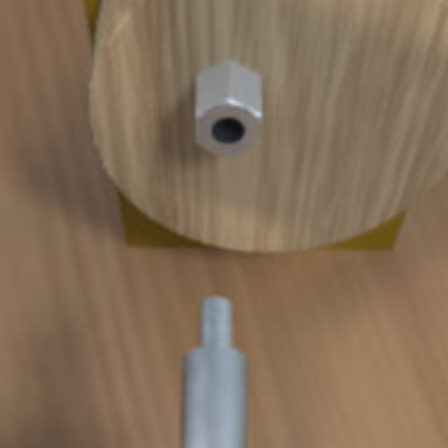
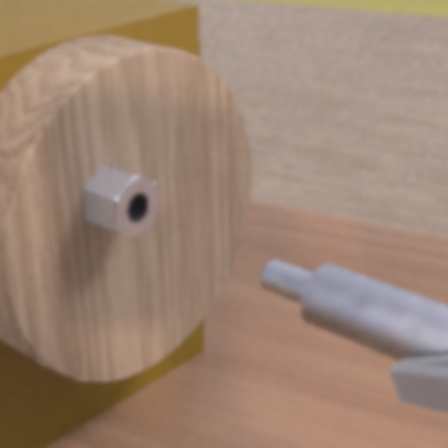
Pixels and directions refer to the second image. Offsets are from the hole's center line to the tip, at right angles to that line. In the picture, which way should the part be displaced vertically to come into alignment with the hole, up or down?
Up
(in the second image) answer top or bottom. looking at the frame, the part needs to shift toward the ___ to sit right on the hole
top
